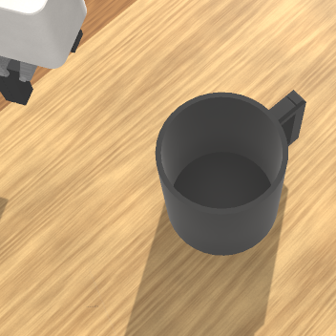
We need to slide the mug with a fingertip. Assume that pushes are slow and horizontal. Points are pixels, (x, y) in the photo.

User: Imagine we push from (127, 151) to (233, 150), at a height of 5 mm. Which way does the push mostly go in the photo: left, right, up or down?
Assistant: right

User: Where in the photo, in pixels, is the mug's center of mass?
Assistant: (228, 176)

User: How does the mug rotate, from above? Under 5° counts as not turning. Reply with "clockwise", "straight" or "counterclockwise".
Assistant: clockwise
